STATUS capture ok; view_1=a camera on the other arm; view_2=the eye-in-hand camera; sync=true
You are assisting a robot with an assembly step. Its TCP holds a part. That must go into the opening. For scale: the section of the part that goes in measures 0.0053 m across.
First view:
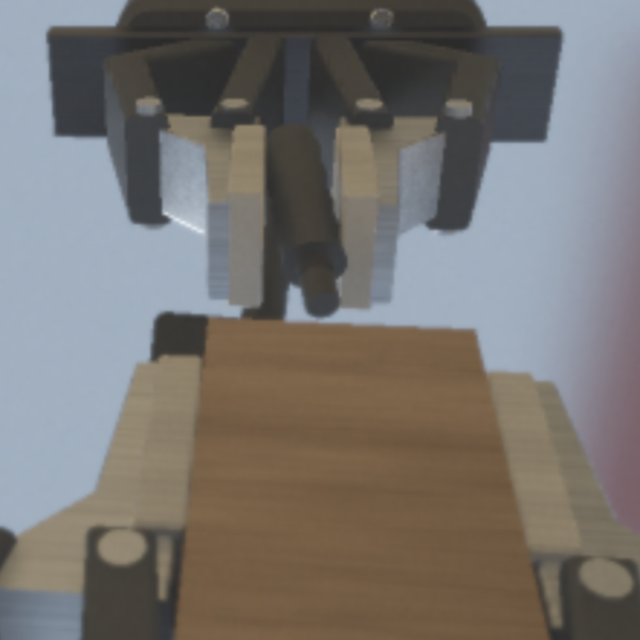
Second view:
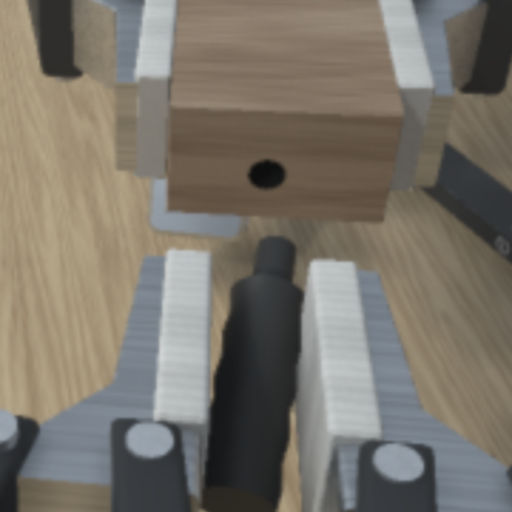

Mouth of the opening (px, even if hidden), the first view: [322, 374]
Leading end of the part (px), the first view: [322, 306]
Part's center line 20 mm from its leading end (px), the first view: [303, 213]
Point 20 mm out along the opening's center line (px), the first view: [319, 289]
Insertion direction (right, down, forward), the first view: [-0.11, 0.57, -0.81]
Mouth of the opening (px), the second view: [267, 174]
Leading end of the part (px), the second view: [277, 247]
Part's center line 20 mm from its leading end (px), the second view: [256, 376]
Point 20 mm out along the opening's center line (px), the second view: [270, 264]
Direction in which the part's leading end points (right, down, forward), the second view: [0.25, -0.75, 0.61]
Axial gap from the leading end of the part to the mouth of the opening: 19.4 mm
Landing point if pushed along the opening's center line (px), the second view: [272, 161]
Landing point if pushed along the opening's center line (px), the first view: [326, 389]
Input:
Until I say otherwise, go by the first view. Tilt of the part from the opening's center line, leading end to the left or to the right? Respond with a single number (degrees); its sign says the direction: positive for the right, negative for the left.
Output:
7
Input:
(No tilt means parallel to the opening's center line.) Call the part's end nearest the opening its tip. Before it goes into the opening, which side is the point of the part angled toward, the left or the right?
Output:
It's angled toward the right.
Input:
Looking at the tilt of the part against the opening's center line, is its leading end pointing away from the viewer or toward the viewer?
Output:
Away
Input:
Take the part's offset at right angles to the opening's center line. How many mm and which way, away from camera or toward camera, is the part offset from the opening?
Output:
2.6 mm away from the camera.
